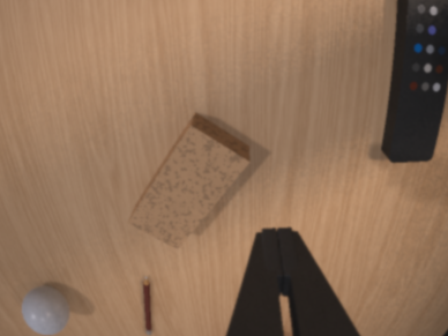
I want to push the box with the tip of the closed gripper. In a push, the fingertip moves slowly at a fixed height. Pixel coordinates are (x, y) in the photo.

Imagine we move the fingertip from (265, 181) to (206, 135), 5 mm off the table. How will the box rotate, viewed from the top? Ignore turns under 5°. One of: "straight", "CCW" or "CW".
CCW
